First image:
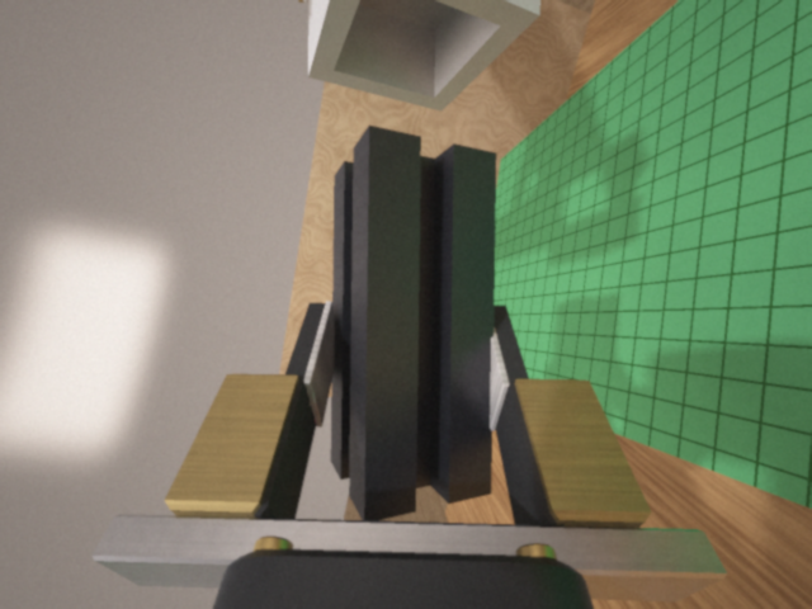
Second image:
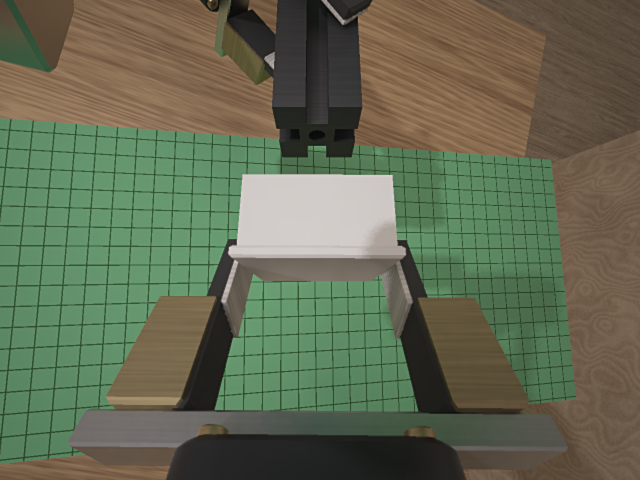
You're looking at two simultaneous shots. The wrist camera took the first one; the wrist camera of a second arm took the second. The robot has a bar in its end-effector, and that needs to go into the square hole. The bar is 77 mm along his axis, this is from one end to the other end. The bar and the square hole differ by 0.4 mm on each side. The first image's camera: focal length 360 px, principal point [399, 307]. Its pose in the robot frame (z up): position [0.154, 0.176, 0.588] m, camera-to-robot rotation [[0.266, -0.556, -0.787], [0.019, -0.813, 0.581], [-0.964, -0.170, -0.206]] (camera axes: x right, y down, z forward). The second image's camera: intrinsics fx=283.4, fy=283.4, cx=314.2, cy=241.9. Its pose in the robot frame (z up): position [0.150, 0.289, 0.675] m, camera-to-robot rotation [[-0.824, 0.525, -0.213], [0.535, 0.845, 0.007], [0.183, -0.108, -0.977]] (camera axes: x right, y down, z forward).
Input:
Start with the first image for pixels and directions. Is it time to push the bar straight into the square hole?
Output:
Yes. It's lined up and straight, so guide it straight in.
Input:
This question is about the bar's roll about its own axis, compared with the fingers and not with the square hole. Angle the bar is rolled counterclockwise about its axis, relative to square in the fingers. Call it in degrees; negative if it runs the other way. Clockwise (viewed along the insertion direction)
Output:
-24
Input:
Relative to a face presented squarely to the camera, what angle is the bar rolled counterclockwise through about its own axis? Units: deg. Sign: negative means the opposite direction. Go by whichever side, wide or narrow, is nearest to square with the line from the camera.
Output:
-24
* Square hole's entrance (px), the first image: [409, 50]
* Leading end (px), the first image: [408, 165]
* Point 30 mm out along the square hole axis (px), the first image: [407, 172]
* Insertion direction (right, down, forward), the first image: [0.01, -1.00, -0.01]
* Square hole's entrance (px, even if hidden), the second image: [317, 204]
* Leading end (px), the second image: [317, 135]
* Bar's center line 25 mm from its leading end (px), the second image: [317, 82]
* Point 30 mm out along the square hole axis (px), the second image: [317, 131]
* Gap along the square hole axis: 2.83 cm
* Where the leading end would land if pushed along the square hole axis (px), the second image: [316, 204]
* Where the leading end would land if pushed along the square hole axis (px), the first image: [409, 49]
